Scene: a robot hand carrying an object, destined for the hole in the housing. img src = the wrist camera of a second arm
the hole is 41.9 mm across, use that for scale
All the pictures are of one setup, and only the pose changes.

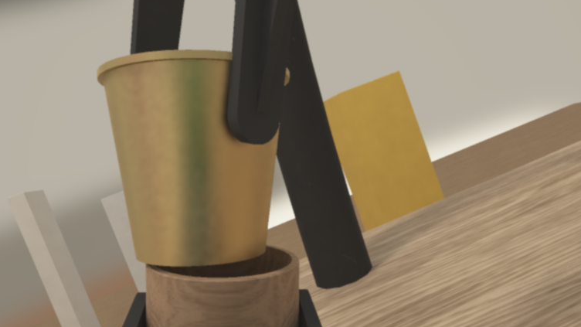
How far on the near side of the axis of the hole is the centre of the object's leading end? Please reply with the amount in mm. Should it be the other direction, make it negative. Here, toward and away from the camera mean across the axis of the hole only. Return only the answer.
-1.7

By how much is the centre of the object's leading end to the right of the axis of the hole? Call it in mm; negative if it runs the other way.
-6.6

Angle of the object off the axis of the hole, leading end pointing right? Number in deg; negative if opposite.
+1.8

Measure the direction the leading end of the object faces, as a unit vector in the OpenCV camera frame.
[0.03, 1.00, 0.01]

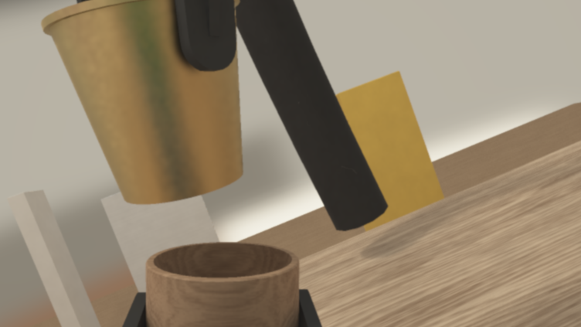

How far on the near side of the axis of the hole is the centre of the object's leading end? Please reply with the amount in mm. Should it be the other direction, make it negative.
-12.6

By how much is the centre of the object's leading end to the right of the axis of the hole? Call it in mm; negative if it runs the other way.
-12.2

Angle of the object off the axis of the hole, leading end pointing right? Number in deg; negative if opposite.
+12.0

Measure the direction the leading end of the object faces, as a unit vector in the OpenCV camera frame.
[0.18, 0.95, 0.24]

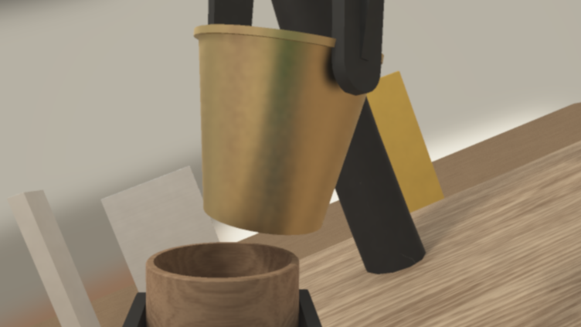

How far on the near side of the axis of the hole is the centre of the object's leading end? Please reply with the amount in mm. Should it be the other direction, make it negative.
-9.9

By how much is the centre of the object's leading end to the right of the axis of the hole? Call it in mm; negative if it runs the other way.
+12.4

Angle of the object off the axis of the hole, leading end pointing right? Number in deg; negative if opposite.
-7.6

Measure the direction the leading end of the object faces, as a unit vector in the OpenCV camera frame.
[-0.14, 0.97, 0.19]

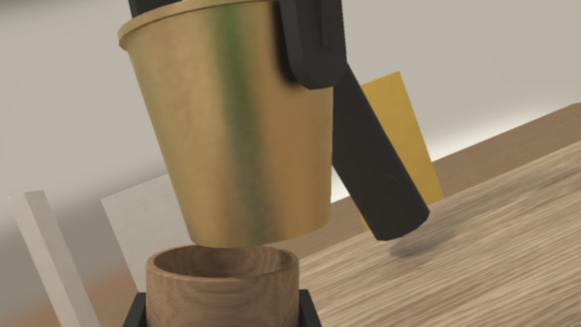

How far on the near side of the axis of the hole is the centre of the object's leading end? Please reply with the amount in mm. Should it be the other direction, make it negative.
+11.4

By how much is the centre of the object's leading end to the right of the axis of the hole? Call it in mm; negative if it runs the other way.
+10.7

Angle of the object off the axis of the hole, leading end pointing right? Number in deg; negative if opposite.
+9.0

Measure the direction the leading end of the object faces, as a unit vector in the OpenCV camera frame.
[0.15, 0.98, 0.13]

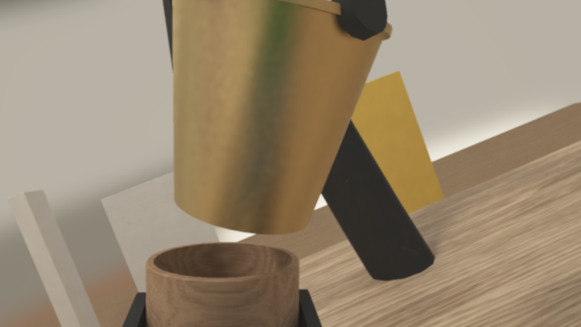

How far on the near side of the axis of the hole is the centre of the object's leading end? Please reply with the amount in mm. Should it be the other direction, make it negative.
+7.0

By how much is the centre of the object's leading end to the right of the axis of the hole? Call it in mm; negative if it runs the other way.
+5.5

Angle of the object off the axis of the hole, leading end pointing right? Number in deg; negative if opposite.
-9.8

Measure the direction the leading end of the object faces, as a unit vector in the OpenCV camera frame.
[-0.19, 0.95, 0.25]

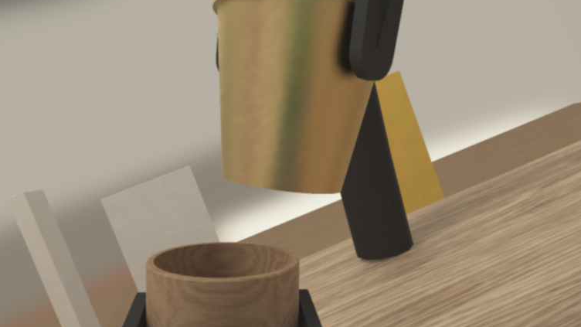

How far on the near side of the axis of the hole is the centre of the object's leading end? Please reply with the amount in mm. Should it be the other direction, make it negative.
-11.3

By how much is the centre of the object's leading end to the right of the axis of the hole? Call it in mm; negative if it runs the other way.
+18.2

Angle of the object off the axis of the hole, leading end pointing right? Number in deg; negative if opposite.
-6.7

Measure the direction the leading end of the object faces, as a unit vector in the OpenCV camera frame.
[-0.12, 0.99, 0.11]

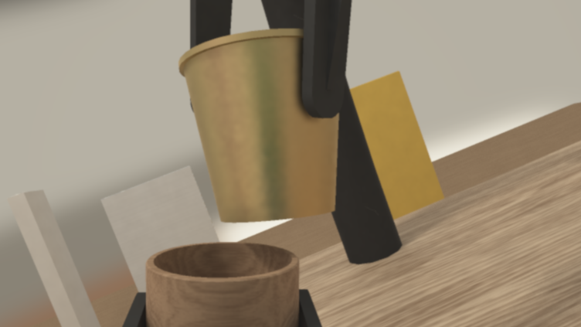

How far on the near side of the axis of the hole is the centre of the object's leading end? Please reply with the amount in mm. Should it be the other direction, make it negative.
-16.4

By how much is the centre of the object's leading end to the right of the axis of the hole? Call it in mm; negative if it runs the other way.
+17.4

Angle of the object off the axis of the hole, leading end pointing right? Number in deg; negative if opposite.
+6.0

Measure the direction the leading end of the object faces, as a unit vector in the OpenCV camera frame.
[0.10, 0.99, -0.01]

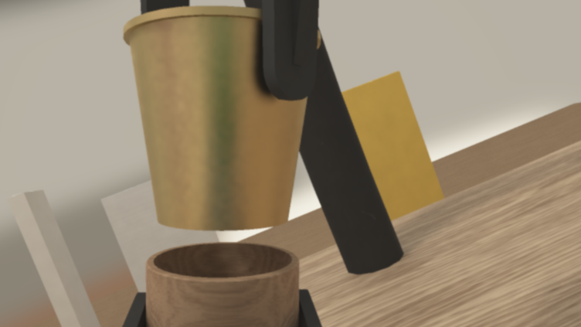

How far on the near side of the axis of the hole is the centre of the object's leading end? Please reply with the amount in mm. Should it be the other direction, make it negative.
0.0

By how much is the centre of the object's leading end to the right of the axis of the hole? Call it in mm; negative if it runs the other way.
0.0

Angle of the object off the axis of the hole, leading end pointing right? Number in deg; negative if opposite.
0.0

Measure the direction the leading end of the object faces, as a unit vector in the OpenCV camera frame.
[-0.01, 1.00, 0.06]
